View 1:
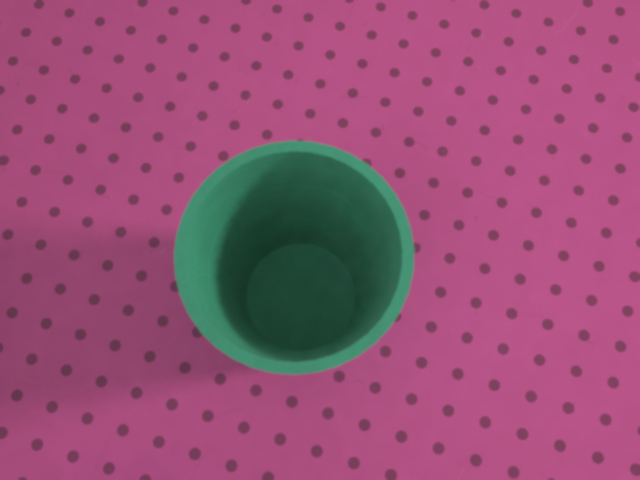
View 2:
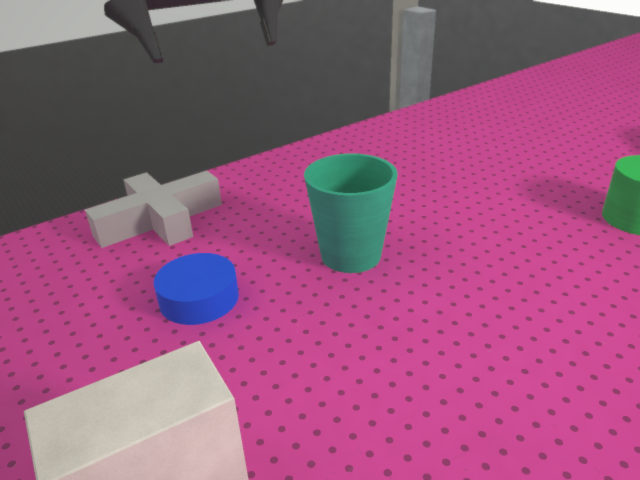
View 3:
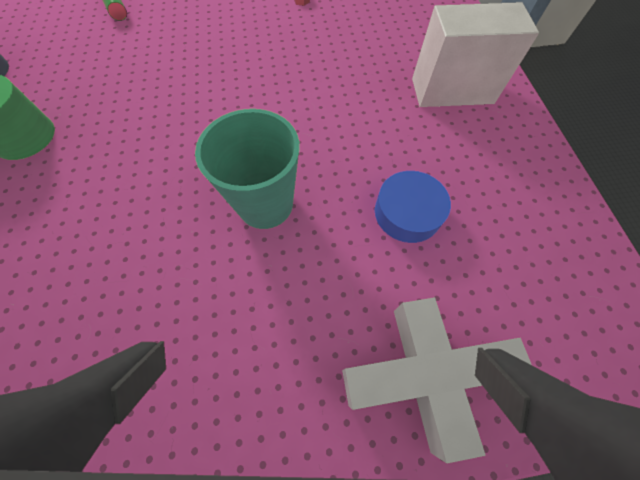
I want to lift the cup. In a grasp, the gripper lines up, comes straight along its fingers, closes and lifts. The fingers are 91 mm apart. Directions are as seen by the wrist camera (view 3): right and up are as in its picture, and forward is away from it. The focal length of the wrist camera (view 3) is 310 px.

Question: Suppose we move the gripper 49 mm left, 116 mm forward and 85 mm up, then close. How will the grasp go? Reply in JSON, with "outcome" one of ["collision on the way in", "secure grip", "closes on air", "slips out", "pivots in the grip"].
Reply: {"outcome": "secure grip"}

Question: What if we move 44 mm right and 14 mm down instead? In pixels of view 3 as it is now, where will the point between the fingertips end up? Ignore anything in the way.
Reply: (471, 405)
